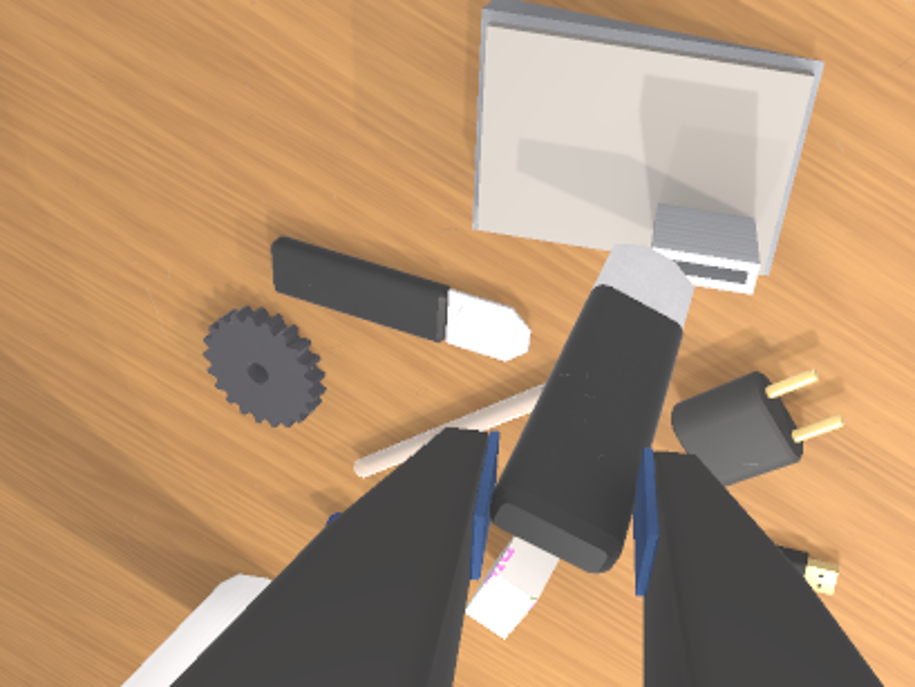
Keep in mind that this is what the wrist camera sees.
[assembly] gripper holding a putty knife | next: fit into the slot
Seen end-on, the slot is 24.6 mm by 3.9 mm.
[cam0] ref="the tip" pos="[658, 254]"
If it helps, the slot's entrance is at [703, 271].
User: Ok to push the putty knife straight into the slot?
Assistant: No. Swing the putty knife's tail end 6.6 degrees right, pivoting on its tip. Roll it 18.3 degrees counterclockwise, as seen from its tail end. Move the putty knife 11.9 mm right and 13.2 mm farther from the camera. Then push it straight in.

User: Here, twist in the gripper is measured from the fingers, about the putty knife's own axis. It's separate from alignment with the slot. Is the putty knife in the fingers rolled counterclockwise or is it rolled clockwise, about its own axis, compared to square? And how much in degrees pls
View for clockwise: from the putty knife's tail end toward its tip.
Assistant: Clockwise, 17.9 degrees

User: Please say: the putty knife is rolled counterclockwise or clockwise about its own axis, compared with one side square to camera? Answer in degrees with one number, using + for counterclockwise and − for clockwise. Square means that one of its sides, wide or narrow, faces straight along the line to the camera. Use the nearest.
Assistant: -8.4

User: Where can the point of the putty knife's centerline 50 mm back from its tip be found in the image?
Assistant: [619, 356]

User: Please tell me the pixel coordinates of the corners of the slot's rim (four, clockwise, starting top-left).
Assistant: [660, 257], [748, 271], [745, 284], [658, 270]

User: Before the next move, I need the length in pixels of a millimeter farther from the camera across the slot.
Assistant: 3.3

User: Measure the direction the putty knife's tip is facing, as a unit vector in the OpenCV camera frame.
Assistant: [0.22, -0.59, 0.78]

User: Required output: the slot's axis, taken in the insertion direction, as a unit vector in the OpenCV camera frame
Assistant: [0.11, -0.58, 0.81]

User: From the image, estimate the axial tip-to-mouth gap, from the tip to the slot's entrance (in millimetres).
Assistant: 20.2 mm

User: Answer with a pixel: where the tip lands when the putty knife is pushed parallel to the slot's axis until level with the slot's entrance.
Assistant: [662, 224]

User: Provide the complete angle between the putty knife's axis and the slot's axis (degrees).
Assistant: 6.7 degrees
